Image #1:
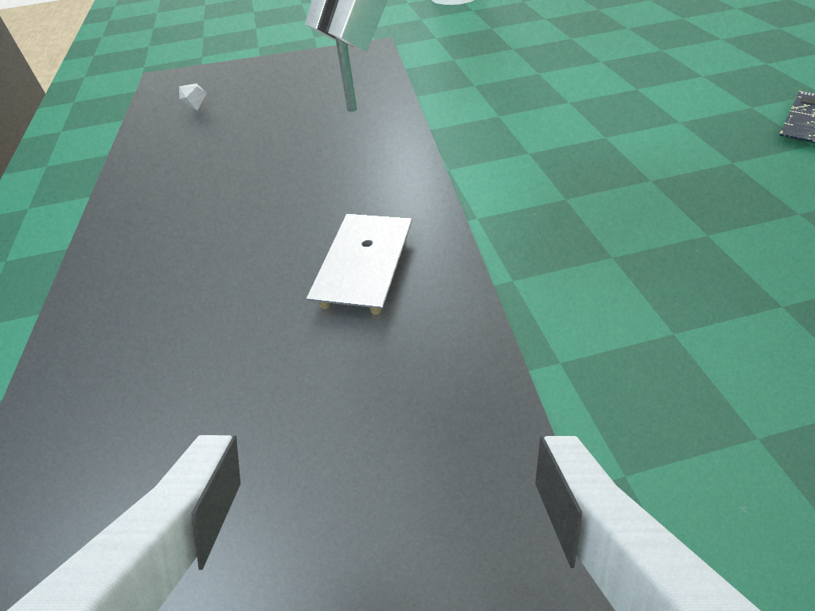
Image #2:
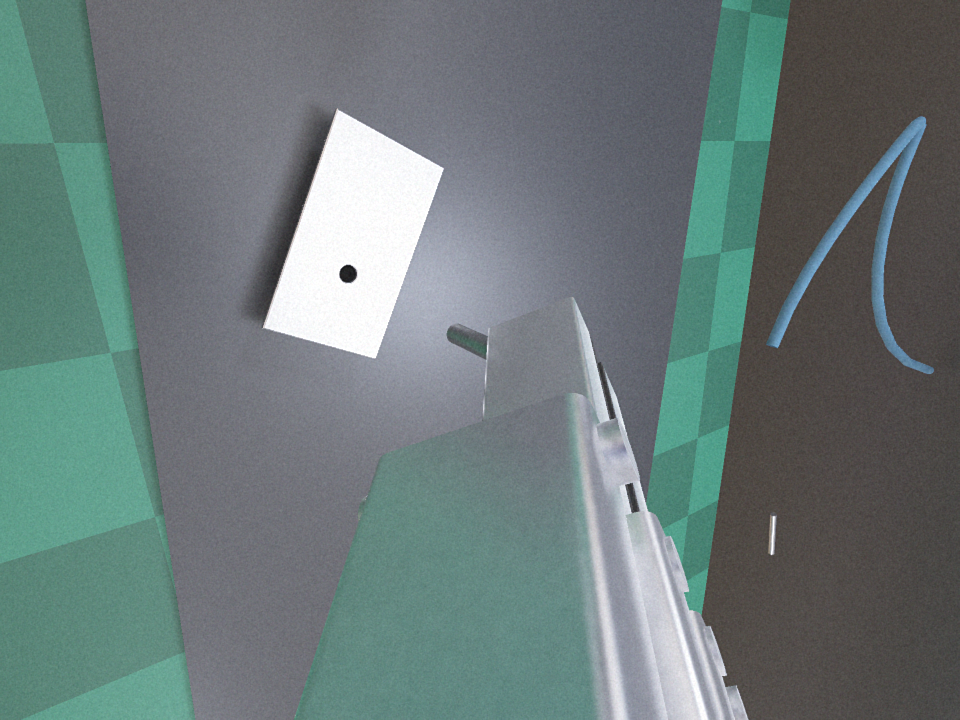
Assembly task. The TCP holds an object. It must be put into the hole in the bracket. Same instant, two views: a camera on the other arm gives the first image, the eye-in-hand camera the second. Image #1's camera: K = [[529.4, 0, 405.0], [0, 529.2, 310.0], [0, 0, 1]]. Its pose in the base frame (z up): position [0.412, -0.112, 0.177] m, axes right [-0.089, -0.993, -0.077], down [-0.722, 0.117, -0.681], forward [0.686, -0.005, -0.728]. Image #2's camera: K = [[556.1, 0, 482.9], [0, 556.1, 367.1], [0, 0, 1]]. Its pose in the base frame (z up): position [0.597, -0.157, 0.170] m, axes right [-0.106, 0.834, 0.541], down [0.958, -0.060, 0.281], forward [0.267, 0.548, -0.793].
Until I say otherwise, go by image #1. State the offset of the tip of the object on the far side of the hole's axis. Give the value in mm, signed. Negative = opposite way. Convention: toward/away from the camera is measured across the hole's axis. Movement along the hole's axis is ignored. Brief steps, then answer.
Image #1: leading end at (352, 109), hole at (367, 243)
Image #2: leading end at (455, 333), hole at (348, 274)
Let g be the gap along the axis, d the offset away from image #1's camera, and s the offset to the right in image #1
s ≈ 2.9 mm
In image #1 it looks 54.0 mm out along the axis: 0.78 g + 0.63 d = 54.0
In image #2 it looks 2.5 mm across the axis (down is positive): 0.92 d + 0.4 s = 2.5
Solving: g = 68.1 mm, d = 1.5 mm
Final answer: 1.5
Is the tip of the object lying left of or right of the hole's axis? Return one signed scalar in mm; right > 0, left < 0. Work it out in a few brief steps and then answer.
Leading end at (352, 109), hole at (367, 243)
Gap along the axis ≈ 68.3 mm
Pushed straight in, it lands at (372, 240)
Its miss has a component of 5.9 px right
Scale that way ≈ 2.01 px/mm
Offset = 5.9 / 2.01 = 2.9 mm
Final answer: 2.9
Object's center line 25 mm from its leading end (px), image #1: (342, 45)
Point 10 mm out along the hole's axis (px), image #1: (364, 227)
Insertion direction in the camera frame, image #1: [0.08, 0.68, 0.73]
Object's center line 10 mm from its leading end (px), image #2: (483, 346)
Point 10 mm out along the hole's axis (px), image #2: (361, 279)
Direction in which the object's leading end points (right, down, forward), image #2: [-0.54, -0.28, 0.79]
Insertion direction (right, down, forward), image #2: [-0.54, -0.28, 0.79]
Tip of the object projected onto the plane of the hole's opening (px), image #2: (339, 279)
